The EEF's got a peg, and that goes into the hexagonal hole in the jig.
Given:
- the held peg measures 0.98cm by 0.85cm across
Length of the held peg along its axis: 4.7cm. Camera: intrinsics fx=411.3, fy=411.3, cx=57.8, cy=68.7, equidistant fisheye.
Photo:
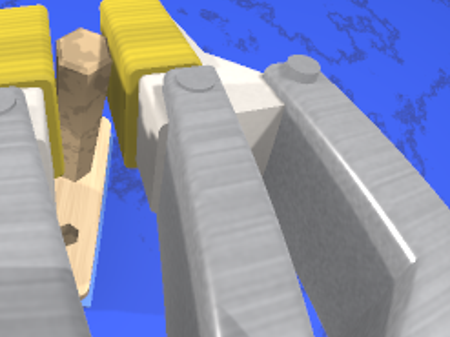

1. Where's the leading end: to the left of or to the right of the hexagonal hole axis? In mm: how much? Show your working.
Leading end at (72, 165), hexagonal hole at (67, 234)
Gap along the axis ≈ 66.3 mm
Pushed straight in, it lands at (77, 233)
Its miss has a component of 10.0 px to the right
Scale that way ≈ 2.52 px/mm
Offset = 10.0 / 2.52 = 4.0 mm
Answer: Right, 4.0 mm
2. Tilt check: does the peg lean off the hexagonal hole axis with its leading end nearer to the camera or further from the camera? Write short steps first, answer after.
If it were straight, the peg would be seen about 25° from end-on
It's seen about 23° from end-on
Its upper end leans 25 - 23 = 2° nearer to the camera, so its leading end points further from the camera
Answer: Further
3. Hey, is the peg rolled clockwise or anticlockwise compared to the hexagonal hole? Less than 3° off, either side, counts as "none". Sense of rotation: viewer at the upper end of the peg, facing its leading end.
Anticlockwise
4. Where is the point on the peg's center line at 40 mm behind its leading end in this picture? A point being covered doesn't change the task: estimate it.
(81, 73)
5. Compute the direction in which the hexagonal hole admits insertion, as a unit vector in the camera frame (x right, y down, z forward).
[0.06, 0.62, 0.78]
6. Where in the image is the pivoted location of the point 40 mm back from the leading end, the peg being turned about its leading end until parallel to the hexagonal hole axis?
(66, 67)
